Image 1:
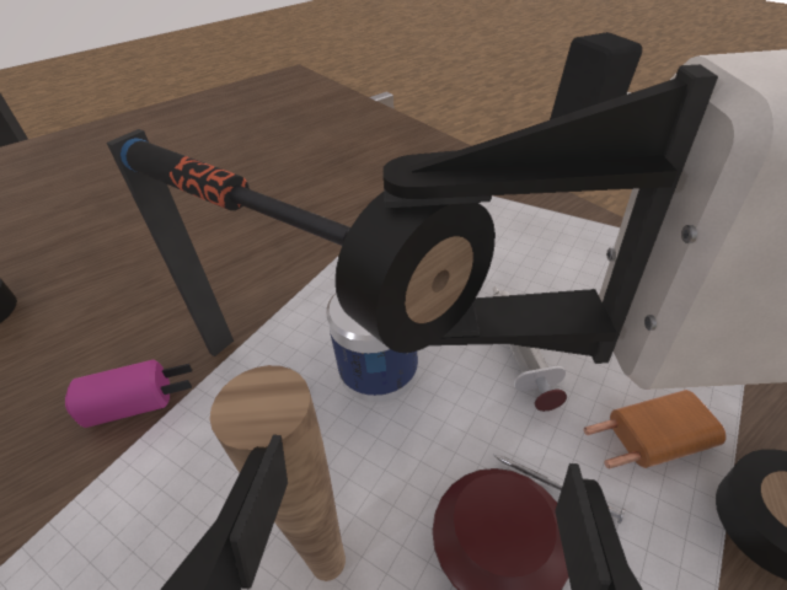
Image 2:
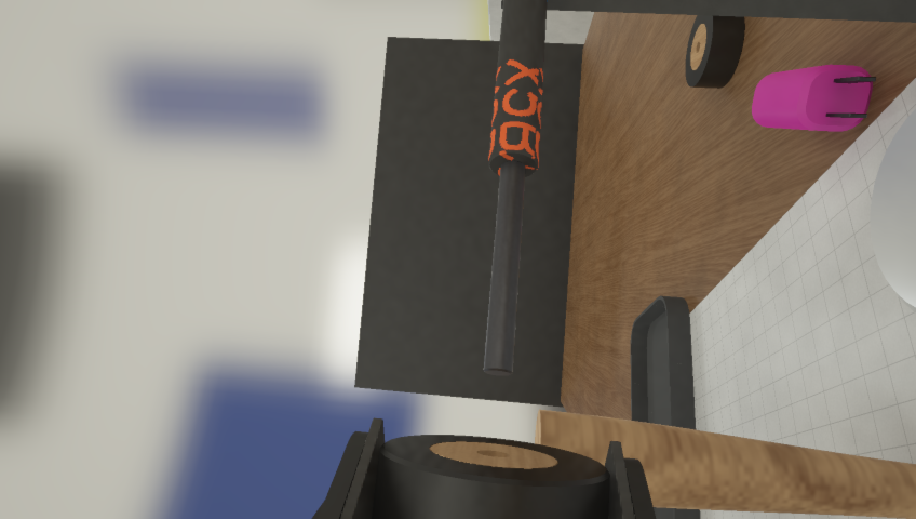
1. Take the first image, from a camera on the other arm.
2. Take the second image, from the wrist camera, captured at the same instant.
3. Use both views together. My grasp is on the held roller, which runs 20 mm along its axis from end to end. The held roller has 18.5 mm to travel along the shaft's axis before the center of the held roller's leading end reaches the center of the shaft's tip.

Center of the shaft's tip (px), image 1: (350, 238)
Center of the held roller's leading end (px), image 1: (396, 254)
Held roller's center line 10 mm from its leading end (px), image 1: (418, 267)
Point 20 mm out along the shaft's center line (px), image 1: (398, 256)
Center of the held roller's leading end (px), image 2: (493, 453)
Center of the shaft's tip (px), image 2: (497, 373)
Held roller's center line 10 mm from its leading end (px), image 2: (489, 500)
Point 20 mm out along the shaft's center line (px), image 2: (491, 461)
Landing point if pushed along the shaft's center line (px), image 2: (499, 372)
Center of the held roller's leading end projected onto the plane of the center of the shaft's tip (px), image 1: (353, 237)

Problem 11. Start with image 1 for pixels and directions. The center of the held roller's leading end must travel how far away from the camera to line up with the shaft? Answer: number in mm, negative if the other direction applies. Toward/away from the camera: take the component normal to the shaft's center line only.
-1

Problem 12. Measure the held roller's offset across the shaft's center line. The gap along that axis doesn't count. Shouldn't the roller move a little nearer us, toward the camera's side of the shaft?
Yes

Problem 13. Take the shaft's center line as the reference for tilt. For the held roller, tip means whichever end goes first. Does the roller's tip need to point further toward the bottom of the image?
Yes

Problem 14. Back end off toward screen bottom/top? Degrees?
Toward screen bottom, 8°

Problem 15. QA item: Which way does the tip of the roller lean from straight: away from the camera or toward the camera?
The tip leans 9° away from the camera.

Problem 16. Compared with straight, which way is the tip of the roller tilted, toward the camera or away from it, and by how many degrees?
Away from the camera, 9°

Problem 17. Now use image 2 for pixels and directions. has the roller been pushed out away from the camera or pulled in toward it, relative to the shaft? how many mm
pulled in toward the camera, 1 mm

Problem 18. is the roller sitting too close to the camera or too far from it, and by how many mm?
too close to the camera, 1 mm
